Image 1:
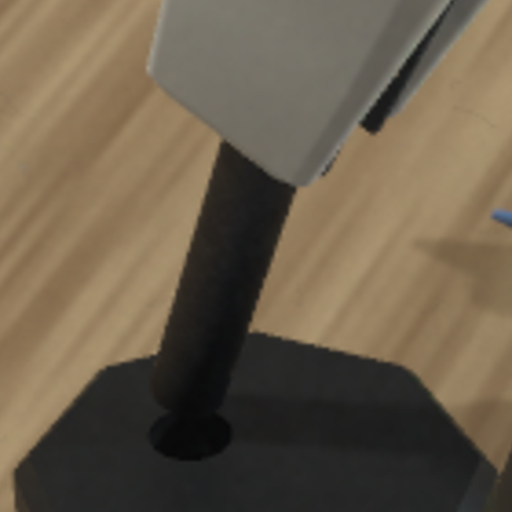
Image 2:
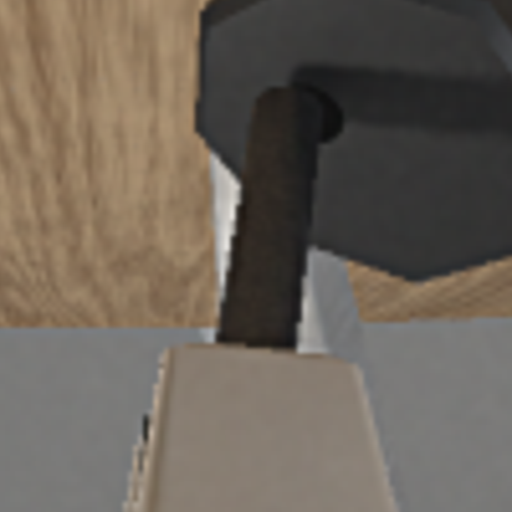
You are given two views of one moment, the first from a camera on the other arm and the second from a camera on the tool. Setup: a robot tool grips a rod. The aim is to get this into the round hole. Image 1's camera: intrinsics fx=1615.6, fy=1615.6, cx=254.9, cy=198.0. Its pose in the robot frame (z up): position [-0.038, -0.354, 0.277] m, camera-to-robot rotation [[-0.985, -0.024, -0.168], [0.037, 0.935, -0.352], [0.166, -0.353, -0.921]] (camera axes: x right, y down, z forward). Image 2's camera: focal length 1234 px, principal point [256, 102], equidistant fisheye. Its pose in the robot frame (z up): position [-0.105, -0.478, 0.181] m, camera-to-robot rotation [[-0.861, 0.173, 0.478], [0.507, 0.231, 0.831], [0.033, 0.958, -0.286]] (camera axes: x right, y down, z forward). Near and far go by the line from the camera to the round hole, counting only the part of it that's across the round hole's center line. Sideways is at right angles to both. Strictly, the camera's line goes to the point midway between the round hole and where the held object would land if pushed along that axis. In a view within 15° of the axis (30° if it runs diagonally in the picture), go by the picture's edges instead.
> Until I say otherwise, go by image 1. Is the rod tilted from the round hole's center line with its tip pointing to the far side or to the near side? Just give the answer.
far side
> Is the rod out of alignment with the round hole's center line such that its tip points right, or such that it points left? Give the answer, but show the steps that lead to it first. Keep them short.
Tip at [186, 389]
20 mm back along its center line: [246, 203]
If it were straight, that would be at [181, 171]
The difference has a component of 63.8 px right
At about 13.52 px/mm, that's 63.8 / 13.52 = 4.7 mm
Its tail end leans asin(4.7 / 20) = 14° that way, so its tip points left
So: left
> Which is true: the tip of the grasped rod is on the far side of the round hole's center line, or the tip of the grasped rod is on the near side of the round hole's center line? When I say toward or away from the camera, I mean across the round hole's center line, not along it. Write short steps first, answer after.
Image 1: tip at [186, 389], round hole at [190, 434]
Image 2: tip at [287, 111], round hole at [309, 114]
Let g be the gap along the axis, d the offset away from image 1's camera, and s the offset to the right in image 1
s ≈ -0.2 mm
In image 1 it looks 3.6 mm out along the axis: 0.79 g + 0.61 d = 3.6
In image 2 it looks 0.8 mm out along the axis: 0.7 g - 0.52 d - 0.48 s = 0.8
Solving: g = 2.7 mm, d = 2.3 mm
So: far side
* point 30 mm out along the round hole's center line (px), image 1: [182, 97]
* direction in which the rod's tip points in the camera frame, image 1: [-0.24, 0.75, 0.61]
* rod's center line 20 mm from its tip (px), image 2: [263, 294]
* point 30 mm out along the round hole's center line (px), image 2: [164, 356]
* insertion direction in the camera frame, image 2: [0.39, -0.60, 0.70]
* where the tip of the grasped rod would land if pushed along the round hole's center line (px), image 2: [298, 93]
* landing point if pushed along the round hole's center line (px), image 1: [187, 416]
